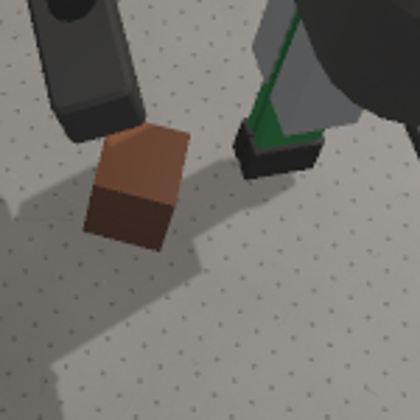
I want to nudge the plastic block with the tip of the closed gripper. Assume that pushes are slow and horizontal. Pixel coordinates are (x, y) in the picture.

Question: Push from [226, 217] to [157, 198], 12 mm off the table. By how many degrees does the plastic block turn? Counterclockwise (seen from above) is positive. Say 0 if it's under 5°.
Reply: 0
